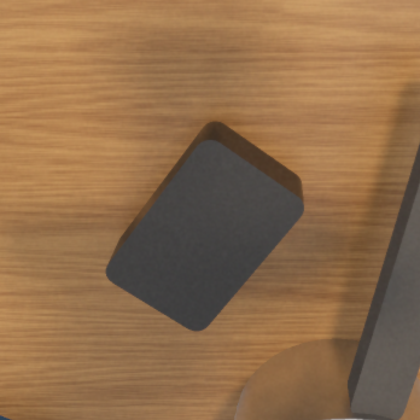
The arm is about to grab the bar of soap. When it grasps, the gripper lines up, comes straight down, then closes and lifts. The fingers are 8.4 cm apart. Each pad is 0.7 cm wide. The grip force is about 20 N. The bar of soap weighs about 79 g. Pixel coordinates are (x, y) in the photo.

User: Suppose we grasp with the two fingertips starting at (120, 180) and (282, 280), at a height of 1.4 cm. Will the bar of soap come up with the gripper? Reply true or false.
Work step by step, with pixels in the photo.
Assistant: Way in: clear.
The fingers overlap it by 0.9 cm from their tips.
Width at the pads: 5.2 cm
Once gripped, the pads press on it head-on.
Weight: about 79 g
Center of mass: (205, 228), 0.1 cm horizontally from the middle of where it's gripped
The pads can hold that.
Answer: true
